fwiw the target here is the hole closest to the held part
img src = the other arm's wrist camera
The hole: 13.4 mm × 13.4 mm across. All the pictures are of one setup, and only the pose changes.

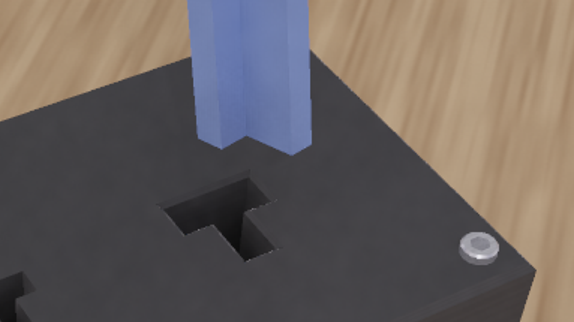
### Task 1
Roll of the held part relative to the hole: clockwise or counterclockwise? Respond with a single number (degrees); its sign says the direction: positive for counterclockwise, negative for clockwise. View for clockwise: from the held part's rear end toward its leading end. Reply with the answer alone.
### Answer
+12

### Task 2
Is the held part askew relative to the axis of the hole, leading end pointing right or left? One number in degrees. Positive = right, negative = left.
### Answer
+8

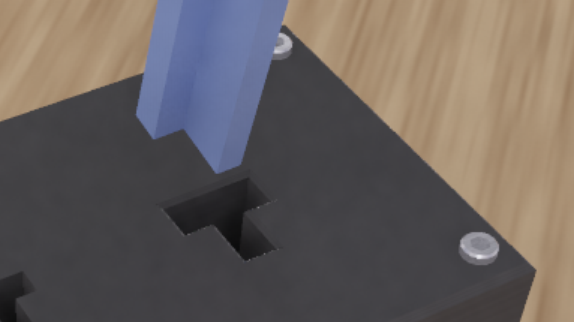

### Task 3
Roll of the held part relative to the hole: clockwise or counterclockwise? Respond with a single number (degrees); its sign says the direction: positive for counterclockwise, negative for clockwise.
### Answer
+1

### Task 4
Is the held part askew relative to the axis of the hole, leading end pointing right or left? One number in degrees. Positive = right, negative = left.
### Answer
-7

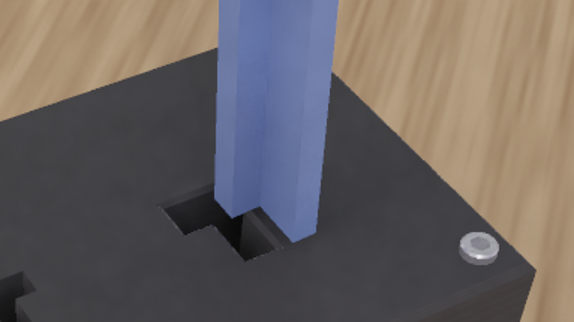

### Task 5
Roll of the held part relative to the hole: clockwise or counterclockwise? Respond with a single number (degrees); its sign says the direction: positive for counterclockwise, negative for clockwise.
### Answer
0

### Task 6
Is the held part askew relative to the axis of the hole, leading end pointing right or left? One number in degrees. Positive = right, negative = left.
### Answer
+3

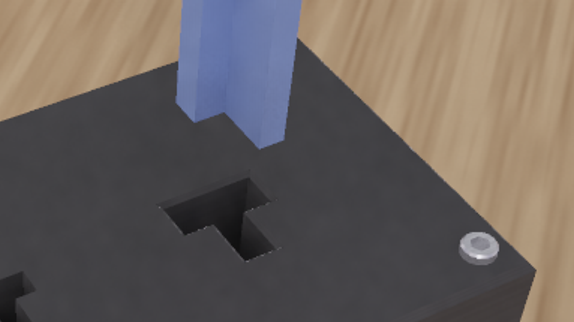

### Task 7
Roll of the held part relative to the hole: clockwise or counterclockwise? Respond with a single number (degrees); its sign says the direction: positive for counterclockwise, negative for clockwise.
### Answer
0

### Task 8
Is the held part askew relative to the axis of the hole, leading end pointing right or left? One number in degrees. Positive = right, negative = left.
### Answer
0

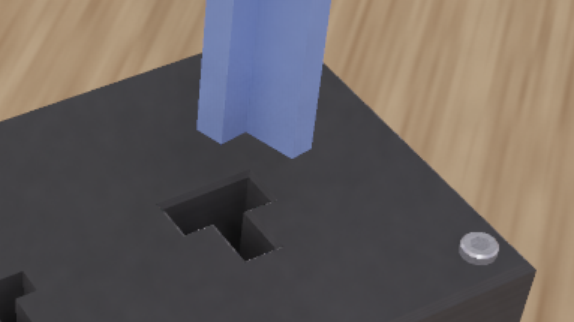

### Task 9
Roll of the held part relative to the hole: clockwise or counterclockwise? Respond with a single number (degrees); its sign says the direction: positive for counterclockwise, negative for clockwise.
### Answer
+13

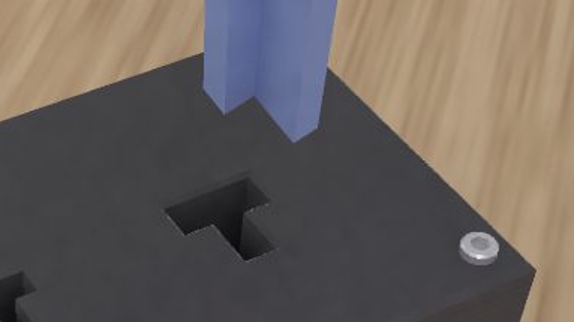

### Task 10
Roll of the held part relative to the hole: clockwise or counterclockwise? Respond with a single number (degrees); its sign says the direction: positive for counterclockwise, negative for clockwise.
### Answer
+5

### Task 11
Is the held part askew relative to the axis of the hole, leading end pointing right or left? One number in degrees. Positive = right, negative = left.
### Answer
+1

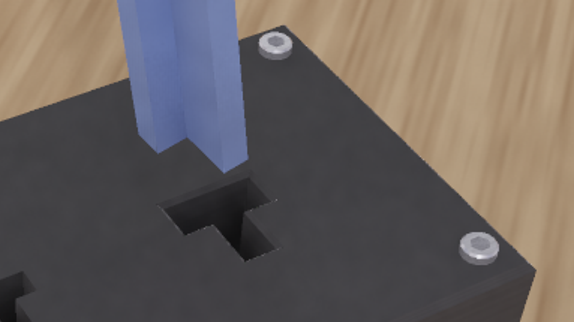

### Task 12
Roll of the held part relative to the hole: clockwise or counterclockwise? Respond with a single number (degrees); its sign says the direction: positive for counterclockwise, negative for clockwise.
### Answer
+3

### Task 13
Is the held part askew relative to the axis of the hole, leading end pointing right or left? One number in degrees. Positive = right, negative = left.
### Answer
+8

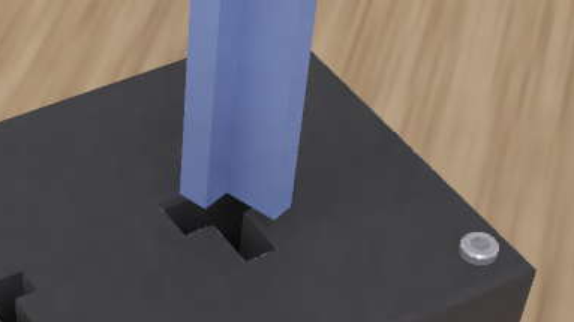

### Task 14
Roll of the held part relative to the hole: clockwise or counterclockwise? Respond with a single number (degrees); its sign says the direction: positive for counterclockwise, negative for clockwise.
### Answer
+19

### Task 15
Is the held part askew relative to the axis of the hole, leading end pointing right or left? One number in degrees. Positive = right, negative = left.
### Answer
+1
